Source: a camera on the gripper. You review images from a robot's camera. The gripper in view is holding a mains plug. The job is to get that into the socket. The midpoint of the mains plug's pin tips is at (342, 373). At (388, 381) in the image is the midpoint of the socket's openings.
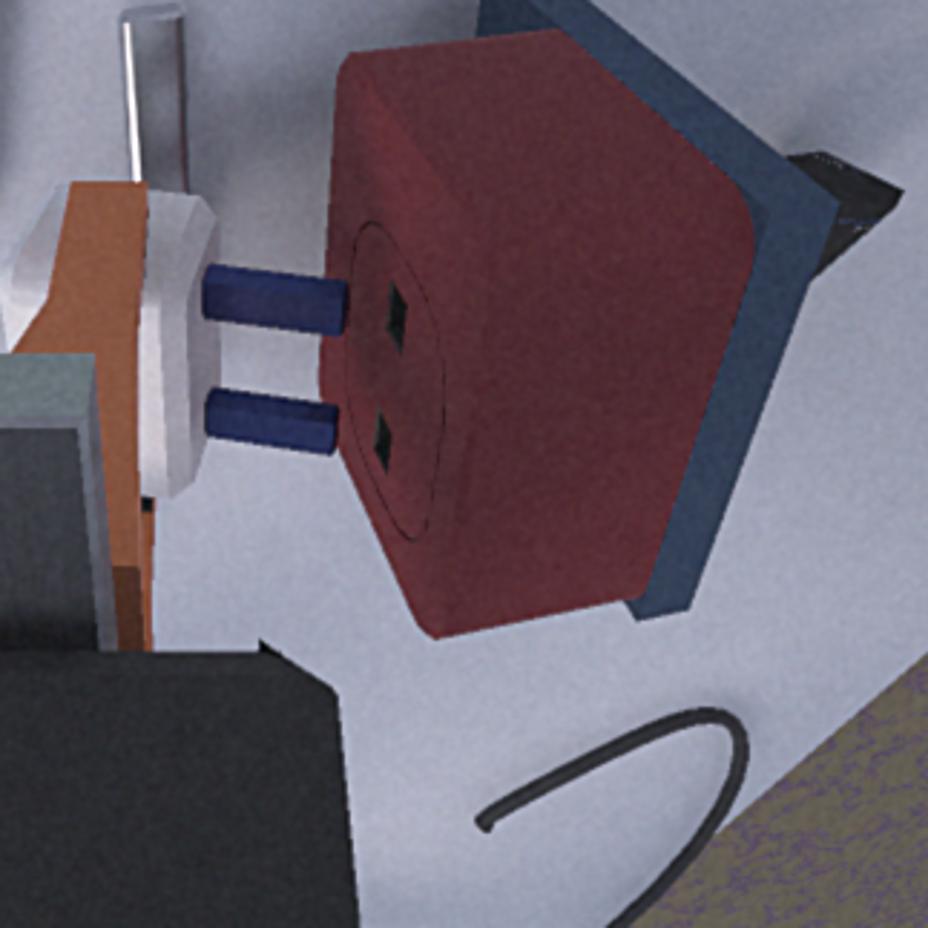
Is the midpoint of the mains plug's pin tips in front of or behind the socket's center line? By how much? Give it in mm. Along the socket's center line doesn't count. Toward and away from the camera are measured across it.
Behind, 1.2 mm
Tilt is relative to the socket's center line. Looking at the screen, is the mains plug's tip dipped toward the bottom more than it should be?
Yes
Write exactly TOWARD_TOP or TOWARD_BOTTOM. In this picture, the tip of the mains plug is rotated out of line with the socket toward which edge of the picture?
TOWARD_BOTTOM
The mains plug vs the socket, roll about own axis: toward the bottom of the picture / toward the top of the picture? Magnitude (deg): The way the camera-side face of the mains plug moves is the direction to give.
Down, 1.7 deg
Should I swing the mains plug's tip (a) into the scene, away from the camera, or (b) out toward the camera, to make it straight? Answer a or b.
a
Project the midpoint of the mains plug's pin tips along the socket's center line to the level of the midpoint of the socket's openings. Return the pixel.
(383, 366)
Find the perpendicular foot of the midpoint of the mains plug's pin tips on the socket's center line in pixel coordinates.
(347, 388)
